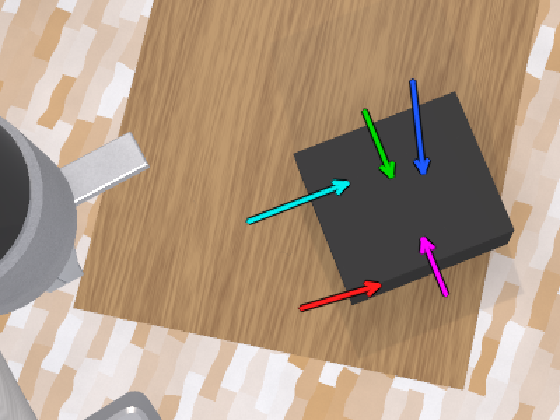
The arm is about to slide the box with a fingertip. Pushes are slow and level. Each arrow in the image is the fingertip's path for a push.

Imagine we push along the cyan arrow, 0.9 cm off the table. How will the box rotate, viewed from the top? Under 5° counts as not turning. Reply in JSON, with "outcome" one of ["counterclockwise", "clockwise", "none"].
{"outcome": "clockwise"}
